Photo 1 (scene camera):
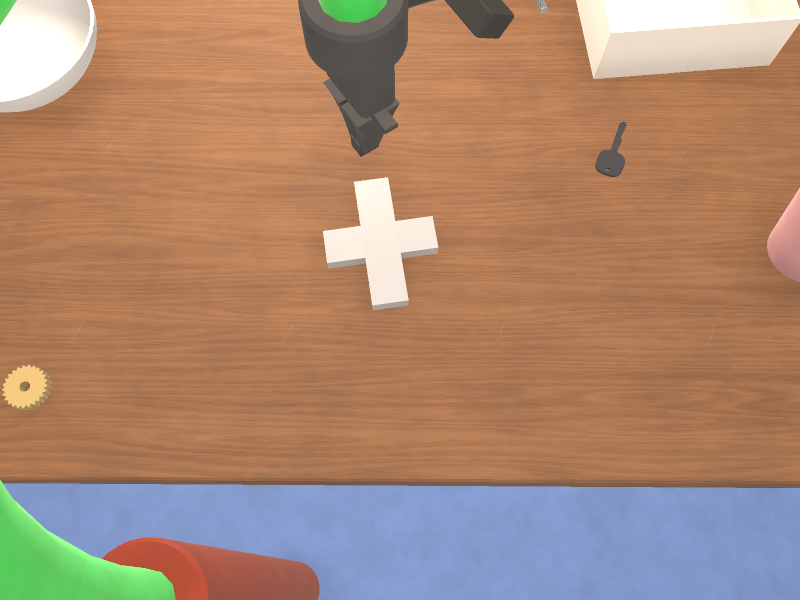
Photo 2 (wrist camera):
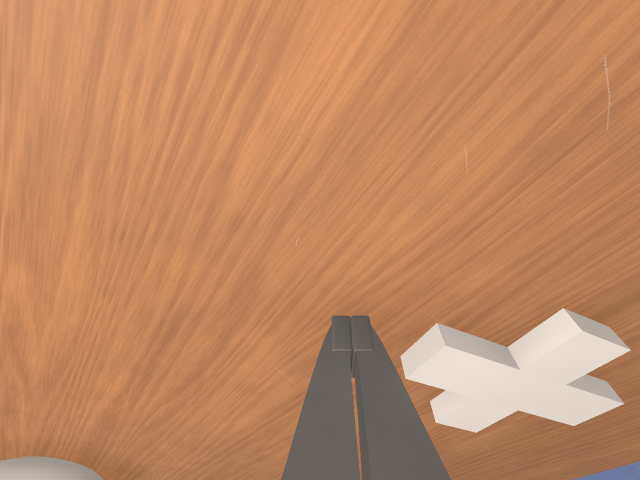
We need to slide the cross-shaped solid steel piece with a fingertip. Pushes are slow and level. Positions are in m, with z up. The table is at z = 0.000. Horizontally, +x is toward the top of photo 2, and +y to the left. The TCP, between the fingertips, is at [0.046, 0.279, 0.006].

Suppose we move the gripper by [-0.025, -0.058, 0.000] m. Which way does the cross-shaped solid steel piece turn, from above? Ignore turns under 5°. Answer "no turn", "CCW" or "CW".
no turn
